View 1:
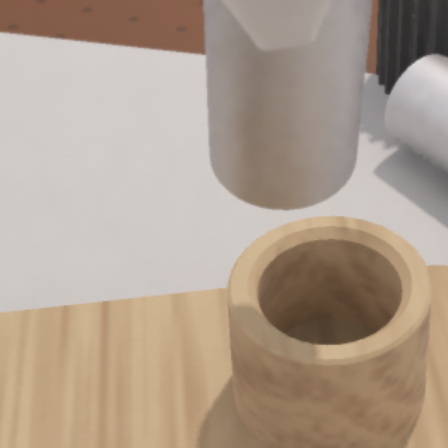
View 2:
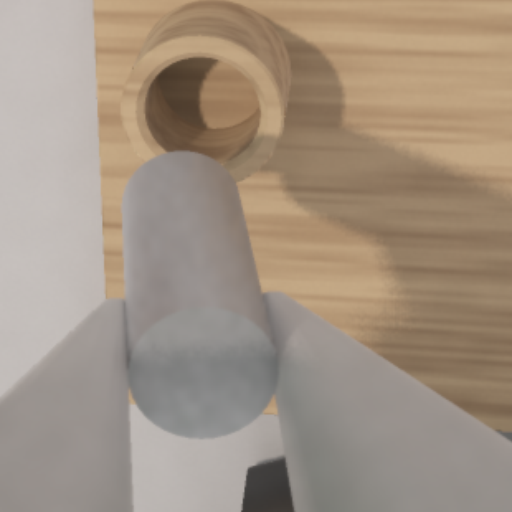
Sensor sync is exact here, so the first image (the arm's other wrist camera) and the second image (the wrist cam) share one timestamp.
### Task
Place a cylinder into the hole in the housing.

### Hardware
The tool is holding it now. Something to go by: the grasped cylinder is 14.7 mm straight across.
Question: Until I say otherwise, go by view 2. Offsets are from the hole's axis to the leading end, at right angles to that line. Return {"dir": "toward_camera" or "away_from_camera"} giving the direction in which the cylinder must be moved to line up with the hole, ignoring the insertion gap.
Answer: {"dir": "toward_camera"}
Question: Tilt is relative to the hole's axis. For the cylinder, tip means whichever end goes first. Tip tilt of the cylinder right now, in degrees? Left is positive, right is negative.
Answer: +10°
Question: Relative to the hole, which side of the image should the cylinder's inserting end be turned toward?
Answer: Right
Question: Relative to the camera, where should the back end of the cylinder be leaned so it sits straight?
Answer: Away from the camera
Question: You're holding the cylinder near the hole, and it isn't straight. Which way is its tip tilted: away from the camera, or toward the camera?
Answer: away
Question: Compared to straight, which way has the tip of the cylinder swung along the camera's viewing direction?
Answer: Away from the camera
